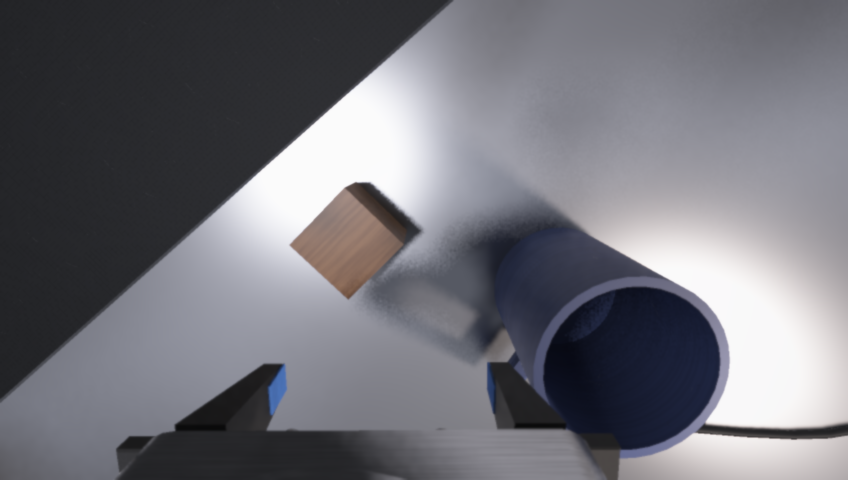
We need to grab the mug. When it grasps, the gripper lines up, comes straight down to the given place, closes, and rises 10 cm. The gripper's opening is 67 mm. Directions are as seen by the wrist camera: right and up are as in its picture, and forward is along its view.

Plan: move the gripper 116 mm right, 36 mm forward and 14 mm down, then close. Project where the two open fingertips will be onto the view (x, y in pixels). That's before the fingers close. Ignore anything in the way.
[593, 384] and [757, 383]

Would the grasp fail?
No
